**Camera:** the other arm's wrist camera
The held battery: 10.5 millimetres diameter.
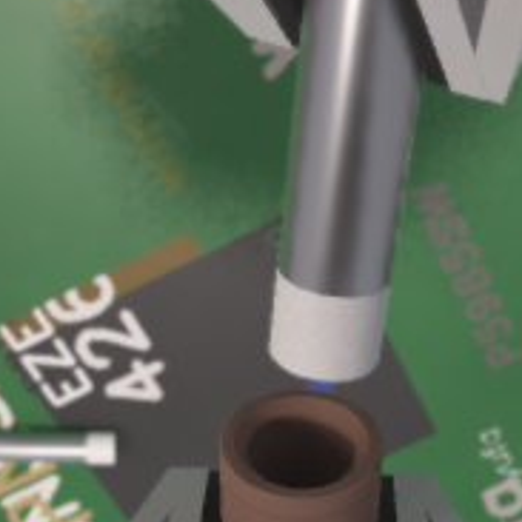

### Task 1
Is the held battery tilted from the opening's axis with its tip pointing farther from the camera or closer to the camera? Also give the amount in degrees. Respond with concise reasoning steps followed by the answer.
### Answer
If it were straight, the held battery would be seen about 51° from end-on
It's seen about 60° from end-on
Its tail end leans 60 - 51 = 9° farther from the camera, so its tip points closer to the camera
=> closer, 9°
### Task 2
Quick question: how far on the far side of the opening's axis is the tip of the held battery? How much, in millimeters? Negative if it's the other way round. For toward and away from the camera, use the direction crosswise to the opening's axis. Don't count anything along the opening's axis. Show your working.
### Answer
Tip at [323, 355], opening at [301, 440]
Gap along the axis ≈ 9.8 mm
Pushed straight in, it lands at [320, 431]
Its miss has a component of 9.7 px farther from the camera
Scale that way ≈ 6.76 px/mm
Offset = 9.7 / 6.76 = 1.4 mm
=> +1.4
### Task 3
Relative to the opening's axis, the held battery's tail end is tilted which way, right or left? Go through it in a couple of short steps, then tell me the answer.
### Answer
Tip at [323, 355]
30 mm back along its center line: [364, 40]
If it were straight, that would be at [336, 56]
The difference has a component of 28.7 px right
At about 12.48 px/mm, that's 28.7 / 12.48 = 2.3 mm
Its tail end leans asin(2.3 / 30) = 4° that way, so its tip points left
=> right
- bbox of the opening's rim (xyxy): [246, 404, 356, 479]
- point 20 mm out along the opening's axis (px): [306, 276]
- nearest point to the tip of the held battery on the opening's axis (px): [303, 364]
